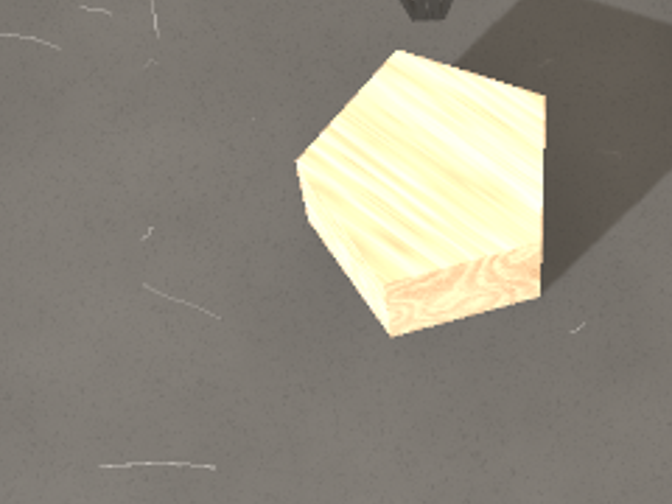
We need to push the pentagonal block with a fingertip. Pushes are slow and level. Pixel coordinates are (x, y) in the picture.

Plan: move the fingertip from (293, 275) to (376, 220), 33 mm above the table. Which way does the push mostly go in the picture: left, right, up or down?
right

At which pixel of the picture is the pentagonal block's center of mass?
(435, 195)

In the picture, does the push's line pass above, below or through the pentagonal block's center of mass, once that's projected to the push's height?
Through it

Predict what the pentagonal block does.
It slides along with almost no turn.
